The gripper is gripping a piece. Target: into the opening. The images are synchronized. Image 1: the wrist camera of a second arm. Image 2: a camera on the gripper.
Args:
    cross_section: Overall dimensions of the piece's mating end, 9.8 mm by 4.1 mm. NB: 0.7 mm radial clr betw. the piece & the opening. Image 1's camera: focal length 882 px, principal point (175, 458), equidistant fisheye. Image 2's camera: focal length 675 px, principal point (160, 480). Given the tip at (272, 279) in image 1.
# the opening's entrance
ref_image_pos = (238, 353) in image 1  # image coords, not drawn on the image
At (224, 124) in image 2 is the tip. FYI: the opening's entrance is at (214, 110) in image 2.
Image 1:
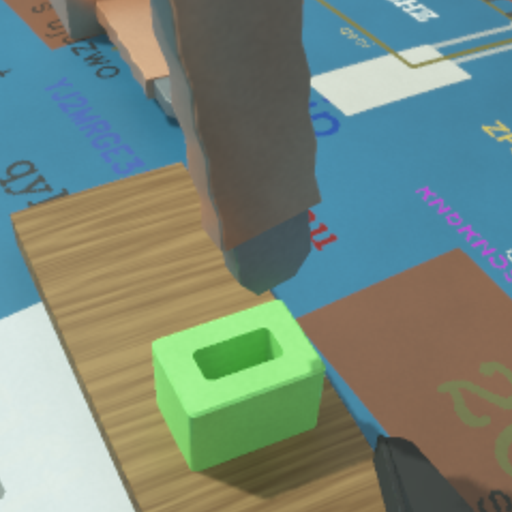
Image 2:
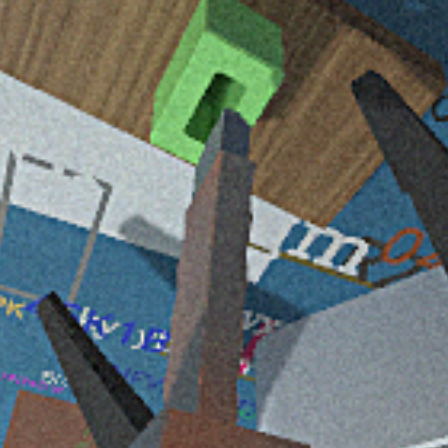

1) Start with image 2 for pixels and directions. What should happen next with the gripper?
Swing the piece's back end 3° to the right and 9° toward the viewer, pivoting on its tip. Twist it 5° clockwise, as seen from its back end. Shift the piece 2 mm to the left and 4 mm away from the viewer. Then guide it straight in.
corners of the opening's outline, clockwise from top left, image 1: (189, 352), (267, 325), (286, 355), (206, 382)
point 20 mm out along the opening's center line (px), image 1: (241, 240)
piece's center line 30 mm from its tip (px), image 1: (241, 88)
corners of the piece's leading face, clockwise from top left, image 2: (225, 106), (240, 112), (223, 142), (209, 136)
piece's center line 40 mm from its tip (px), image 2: (200, 373)
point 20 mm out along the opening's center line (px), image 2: (211, 194)
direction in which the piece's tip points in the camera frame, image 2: [0.11, -0.93, 0.36]
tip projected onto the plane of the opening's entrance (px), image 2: (225, 81)
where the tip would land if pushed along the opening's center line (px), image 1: (268, 338)

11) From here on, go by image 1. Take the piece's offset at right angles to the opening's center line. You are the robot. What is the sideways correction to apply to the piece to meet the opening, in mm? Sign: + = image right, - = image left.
-4 mm

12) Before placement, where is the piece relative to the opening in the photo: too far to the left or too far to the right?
It's too far to the right.
